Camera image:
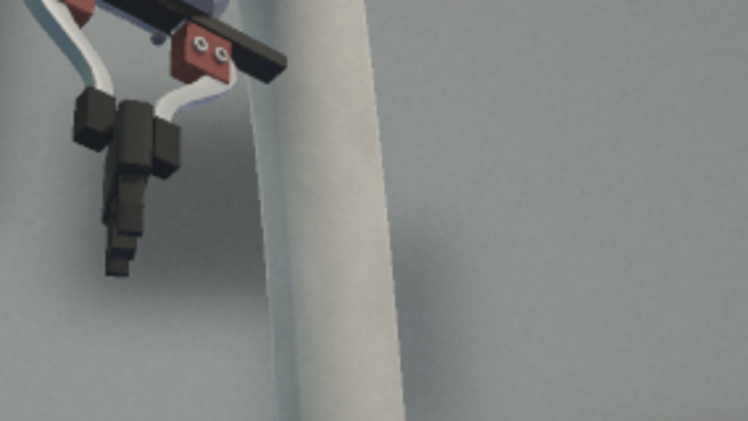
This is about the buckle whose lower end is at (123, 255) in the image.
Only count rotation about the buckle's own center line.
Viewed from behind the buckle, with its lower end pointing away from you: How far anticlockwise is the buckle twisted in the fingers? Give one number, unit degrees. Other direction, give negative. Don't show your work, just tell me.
-24
